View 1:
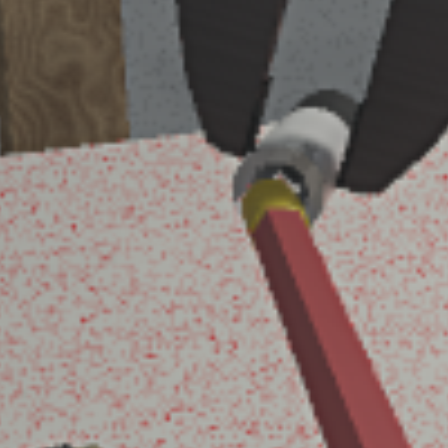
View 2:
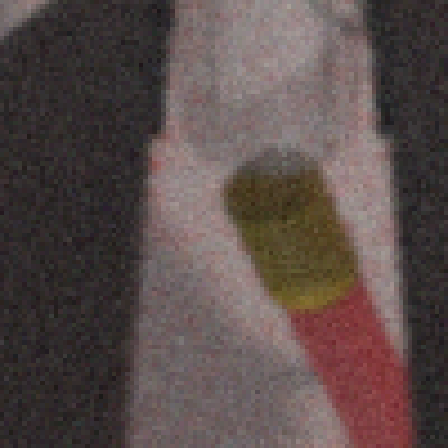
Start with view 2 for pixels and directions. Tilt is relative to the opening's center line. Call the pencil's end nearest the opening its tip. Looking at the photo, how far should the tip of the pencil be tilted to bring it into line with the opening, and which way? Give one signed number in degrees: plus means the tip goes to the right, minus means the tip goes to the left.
18°
